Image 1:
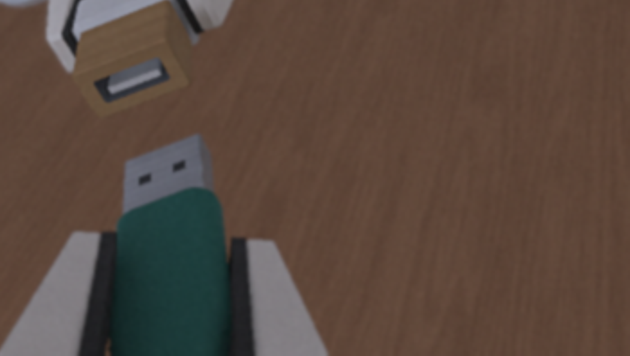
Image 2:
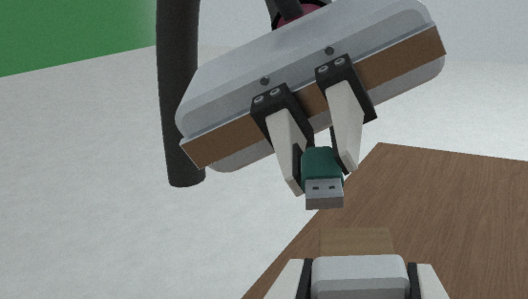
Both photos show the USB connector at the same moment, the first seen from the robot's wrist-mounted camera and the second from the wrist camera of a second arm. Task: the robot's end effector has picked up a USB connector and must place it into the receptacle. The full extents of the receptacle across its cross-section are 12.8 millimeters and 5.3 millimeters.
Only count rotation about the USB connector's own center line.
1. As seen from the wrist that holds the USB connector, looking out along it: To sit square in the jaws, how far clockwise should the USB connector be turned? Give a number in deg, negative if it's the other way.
26.5
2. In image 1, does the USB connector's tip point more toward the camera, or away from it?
Away
